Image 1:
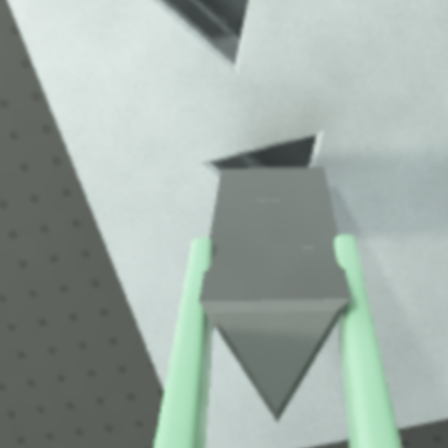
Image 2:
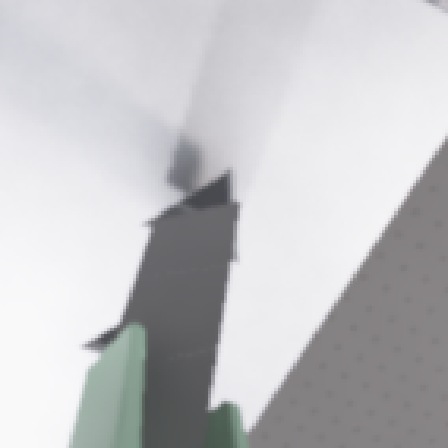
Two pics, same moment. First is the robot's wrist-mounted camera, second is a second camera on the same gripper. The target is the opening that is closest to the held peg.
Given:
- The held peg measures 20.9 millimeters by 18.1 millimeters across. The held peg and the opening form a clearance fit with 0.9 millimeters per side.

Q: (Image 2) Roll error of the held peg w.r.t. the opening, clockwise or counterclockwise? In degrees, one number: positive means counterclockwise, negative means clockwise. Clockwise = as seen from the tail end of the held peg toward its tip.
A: -17
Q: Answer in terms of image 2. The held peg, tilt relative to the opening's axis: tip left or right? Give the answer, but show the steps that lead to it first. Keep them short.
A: Tip at [205, 230]
50 mm back along its center line: [172, 381]
If it were straight, that would be at [223, 377]
The difference has a component of 52.1 px left
At about 5.85 px/mm, that's 52.1 / 5.85 = 8.9 mm
Its tail end leans asin(8.9 / 50) = 10° that way, so its tip points right
=> right
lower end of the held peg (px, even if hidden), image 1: [272, 195]
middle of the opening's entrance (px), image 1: [273, 179]
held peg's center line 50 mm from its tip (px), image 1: [274, 281]
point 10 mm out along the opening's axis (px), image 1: [268, 199]
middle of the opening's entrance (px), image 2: [204, 219]
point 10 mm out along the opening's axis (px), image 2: [206, 241]
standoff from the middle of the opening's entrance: 6.7 mm
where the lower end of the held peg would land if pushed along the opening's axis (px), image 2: [203, 216]
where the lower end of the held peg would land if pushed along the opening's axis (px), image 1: [276, 182]
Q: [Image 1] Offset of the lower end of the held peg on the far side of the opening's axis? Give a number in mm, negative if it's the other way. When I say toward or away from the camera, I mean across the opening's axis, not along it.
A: 0.4
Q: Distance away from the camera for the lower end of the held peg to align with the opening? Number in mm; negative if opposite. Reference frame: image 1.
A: -0.4
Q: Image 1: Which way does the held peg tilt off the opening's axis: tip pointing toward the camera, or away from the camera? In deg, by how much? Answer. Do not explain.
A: away, 9°
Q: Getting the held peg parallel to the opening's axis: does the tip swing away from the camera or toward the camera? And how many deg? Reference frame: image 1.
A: toward, 9°
